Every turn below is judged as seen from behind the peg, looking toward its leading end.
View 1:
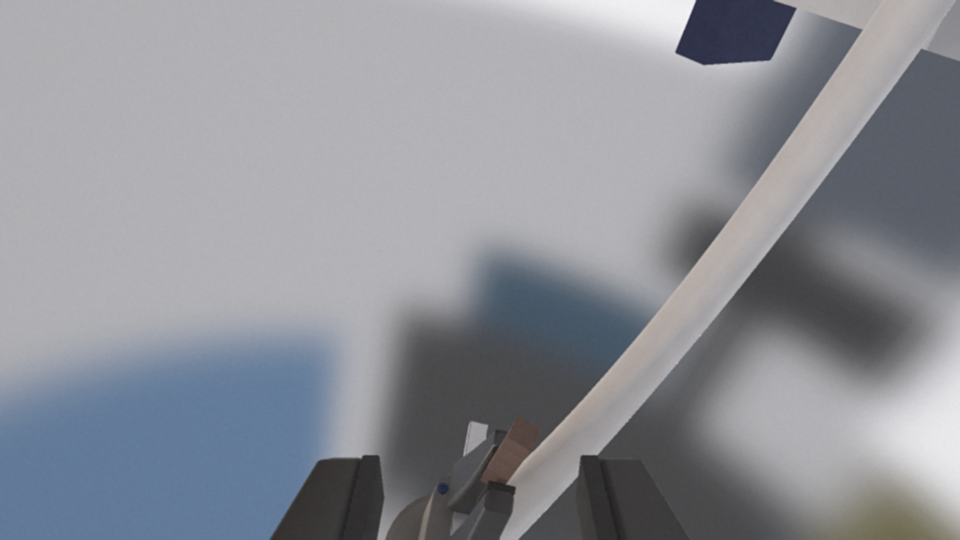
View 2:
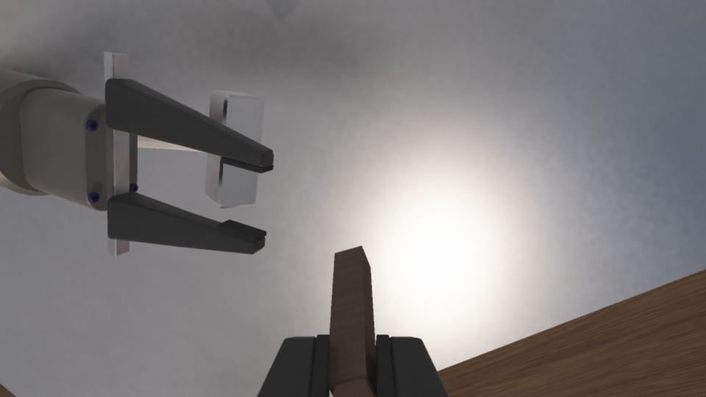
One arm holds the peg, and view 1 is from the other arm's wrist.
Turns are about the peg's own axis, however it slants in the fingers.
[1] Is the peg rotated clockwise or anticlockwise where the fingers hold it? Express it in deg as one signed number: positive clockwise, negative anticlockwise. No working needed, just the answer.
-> -19

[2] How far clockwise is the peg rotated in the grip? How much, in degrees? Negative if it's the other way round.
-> -19

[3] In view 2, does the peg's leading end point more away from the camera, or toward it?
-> Away
